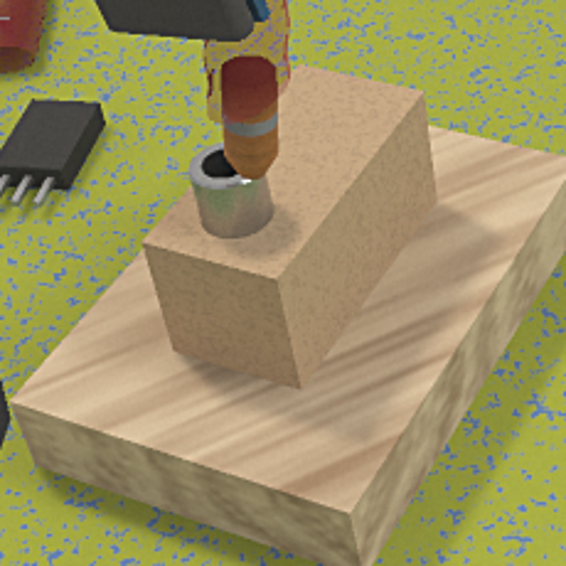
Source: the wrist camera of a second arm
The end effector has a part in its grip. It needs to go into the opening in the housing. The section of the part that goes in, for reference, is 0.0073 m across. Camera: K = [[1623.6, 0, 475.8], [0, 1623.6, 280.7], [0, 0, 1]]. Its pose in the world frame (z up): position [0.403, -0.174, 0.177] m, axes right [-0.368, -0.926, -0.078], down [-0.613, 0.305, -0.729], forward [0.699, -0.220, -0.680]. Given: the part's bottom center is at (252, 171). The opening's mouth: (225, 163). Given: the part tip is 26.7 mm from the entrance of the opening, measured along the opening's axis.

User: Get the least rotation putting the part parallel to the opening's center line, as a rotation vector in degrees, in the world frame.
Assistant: [-8, 3, 0]
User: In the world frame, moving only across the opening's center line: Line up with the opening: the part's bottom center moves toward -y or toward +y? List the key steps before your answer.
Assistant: Move to the right ≈ -3.5 mm, along [-0.13, -0.99, 0.00]
Move further from the camera ≈ 38.1 mm, along [0.99, -0.13, 0.00]
y: -3.5 × -0.99 + 38.1 × -0.13 = -1.5 mm
=> -y
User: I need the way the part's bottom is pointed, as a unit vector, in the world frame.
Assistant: [0.05, 0.13, -0.99]
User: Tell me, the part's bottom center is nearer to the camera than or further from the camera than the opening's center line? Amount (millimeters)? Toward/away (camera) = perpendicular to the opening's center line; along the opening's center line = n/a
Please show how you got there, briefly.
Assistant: Bottom at (252, 171), opening at (225, 163)
Gap along the axis ≈ 26.7 mm
Pushed straight in, it lands at (283, 313)
Its miss has a component of 158.8 px nearer to the camera
Scale that way ≈ 4.16 px/mm
Offset = 158.8 / 4.16 = 38.2 mm
=> nearer, 38.2 mm
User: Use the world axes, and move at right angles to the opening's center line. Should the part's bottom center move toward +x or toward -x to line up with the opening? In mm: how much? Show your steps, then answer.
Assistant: Move to the right ≈ -3.5 mm, along [-0.13, -0.99, 0.00]
Move further from the camera ≈ 38.1 mm, along [0.99, -0.13, 0.00]
x: -3.5 × -0.13 + 38.1 × 0.99 = 38.2 mm
=> +x, 38.2 mm
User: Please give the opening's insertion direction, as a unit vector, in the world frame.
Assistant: [0.00, 0.00, -1.00]
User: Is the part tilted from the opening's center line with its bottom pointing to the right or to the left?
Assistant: left
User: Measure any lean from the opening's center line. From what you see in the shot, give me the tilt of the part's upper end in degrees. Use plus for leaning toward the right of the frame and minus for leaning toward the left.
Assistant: 8°
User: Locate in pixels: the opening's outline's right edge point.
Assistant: (248, 158)
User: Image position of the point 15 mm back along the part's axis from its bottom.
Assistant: (248, 80)
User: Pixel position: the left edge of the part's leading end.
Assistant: (238, 172)
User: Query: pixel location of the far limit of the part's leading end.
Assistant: (250, 162)
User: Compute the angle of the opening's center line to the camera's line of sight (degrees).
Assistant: 53°
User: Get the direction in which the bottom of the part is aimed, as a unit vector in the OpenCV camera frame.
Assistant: [-0.07, 0.73, 0.68]
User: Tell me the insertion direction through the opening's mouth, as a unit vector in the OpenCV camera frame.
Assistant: [0.08, 0.73, 0.68]
